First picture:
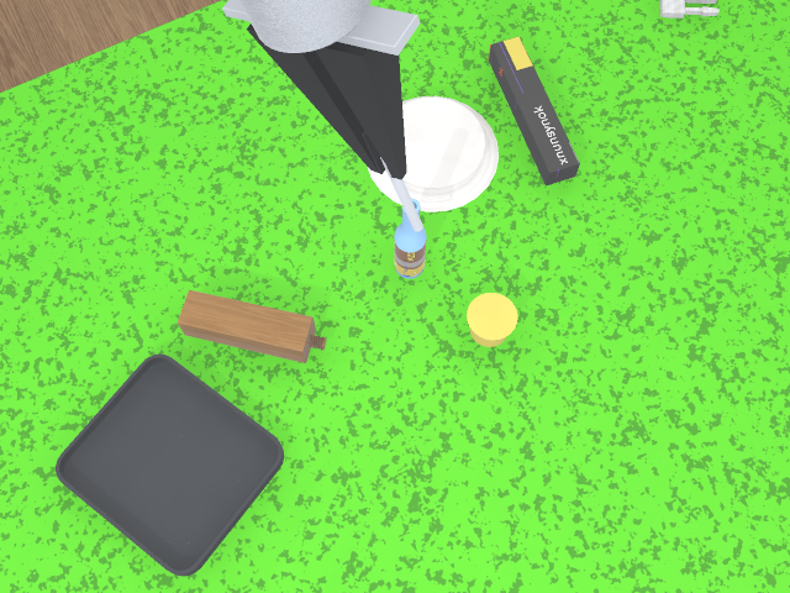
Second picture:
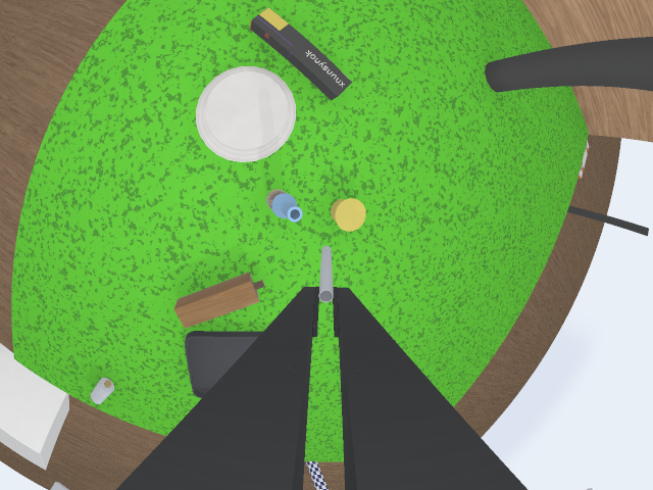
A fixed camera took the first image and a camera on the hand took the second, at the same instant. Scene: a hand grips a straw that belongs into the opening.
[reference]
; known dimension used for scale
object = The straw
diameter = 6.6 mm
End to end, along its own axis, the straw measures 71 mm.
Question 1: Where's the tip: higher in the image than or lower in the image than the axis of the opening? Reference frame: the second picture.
Lower
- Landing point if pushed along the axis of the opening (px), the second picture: [316, 241]
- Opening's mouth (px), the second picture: [295, 214]
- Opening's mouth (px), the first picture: [411, 206]
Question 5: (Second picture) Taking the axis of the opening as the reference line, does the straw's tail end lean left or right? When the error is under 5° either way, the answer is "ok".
Left
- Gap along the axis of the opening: 24.2 mm
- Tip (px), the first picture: [418, 227]
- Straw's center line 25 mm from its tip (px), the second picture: [326, 262]
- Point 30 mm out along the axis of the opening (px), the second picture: [304, 222]
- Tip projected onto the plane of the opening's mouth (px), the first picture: [417, 243]
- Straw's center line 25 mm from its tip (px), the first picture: [407, 204]
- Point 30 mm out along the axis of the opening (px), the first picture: [411, 184]
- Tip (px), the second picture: [326, 250]
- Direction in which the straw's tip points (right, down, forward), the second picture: [0.00, -0.28, 0.96]
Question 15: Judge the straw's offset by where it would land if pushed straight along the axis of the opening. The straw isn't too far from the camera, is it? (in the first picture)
No, it isn't.
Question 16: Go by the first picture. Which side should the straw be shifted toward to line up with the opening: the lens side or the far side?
the far side
